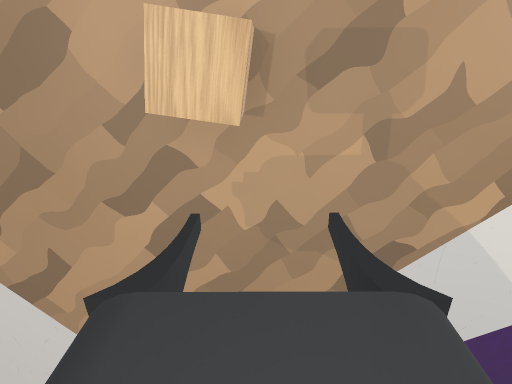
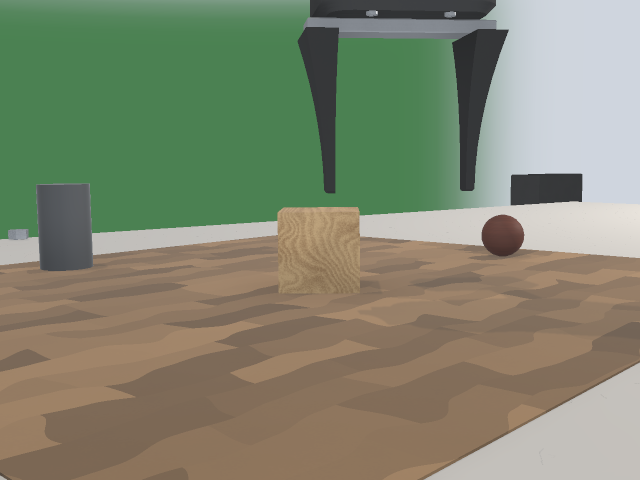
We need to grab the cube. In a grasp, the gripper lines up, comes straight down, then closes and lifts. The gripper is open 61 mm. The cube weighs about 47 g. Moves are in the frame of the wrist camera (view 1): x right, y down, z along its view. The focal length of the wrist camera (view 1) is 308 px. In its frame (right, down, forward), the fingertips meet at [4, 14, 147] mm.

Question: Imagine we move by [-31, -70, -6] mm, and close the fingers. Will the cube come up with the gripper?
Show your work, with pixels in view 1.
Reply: Open fingertips: [130, 70] and [263, 68]
Their height above the table: 32 mm
Way in: clear.
The fingers overlap it by 11 mm from their tips.
Width at the pads: 44 mm
Once gripped, the pads press on it about 10° from head-on.
Weight: about 47 g
Center of mass: [203, 67], 1 mm horizontally from the middle of where it's gripped
The pads can hold that.
Answer: Yes

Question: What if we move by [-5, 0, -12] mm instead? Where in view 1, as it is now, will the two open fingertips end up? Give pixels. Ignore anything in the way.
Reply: [184, 223] and [324, 222]

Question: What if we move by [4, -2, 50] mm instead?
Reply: [220, 210] and [315, 210]

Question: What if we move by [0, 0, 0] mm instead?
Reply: [200, 220] and [328, 219]

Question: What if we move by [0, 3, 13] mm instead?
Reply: [204, 224] and [322, 224]
